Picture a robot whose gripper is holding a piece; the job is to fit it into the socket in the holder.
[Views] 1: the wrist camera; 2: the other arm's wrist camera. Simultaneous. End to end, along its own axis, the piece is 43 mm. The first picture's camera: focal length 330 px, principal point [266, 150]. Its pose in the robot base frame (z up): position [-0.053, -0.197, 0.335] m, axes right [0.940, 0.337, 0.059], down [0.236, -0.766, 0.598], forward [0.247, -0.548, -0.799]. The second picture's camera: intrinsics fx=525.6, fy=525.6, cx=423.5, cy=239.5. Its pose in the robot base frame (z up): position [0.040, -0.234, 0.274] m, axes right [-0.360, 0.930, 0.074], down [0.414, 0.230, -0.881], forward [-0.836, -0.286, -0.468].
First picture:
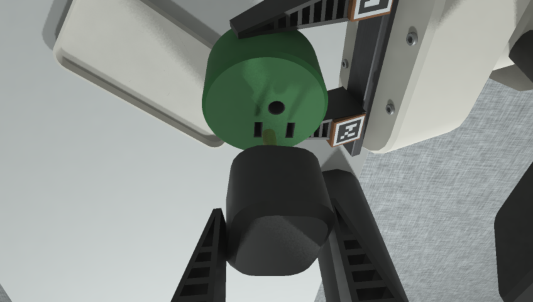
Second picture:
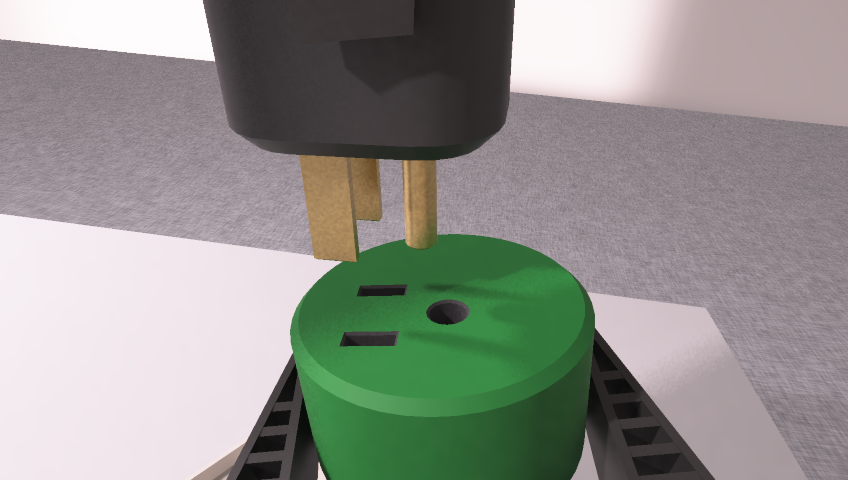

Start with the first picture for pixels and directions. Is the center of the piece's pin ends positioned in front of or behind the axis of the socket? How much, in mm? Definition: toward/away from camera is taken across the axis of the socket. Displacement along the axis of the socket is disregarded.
Behind, 2.9 mm
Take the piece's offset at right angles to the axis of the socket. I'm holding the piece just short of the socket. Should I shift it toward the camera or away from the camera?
I should shift it toward the camera.
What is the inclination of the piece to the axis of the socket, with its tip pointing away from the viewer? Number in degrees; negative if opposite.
+3
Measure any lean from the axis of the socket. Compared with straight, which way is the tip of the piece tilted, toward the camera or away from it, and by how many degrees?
Away from the camera, 3°
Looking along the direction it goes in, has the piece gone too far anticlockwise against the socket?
No
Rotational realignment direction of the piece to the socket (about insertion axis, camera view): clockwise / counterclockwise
counterclockwise
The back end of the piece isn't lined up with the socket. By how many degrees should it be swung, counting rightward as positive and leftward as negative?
-3°
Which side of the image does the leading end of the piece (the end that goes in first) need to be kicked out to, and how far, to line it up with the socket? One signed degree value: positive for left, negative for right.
-3°
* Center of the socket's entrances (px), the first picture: [275, 120]
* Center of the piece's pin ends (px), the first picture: [265, 145]
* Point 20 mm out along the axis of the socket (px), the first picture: [279, 157]
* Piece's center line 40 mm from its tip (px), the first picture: [278, 239]
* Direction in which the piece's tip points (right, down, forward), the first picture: [-0.09, -0.67, 0.74]
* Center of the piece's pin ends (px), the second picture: [383, 240]
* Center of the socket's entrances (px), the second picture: [409, 312]
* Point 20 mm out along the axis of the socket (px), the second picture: [396, 190]
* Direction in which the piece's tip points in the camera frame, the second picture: [0.02, 0.87, 0.49]
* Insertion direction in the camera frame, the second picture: [0.07, 0.89, 0.45]
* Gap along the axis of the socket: 10.5 mm
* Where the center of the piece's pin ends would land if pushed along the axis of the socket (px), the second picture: [390, 298]
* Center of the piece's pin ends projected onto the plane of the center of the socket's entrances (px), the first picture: [264, 126]
